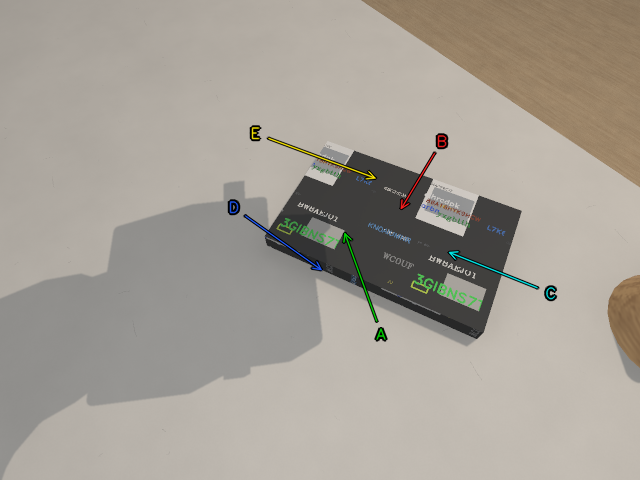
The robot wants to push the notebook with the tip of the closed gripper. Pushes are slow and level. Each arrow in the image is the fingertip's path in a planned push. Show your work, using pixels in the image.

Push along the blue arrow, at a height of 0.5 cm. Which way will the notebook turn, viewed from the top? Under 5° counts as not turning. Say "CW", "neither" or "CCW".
Center of mass: (393, 228)
Path: (245, 215) to (321, 269)
Looking along the push, its line passes 5.7 cm right of the center of mass.
Pushing on the right turns it counterclockwise.
Answer: CCW
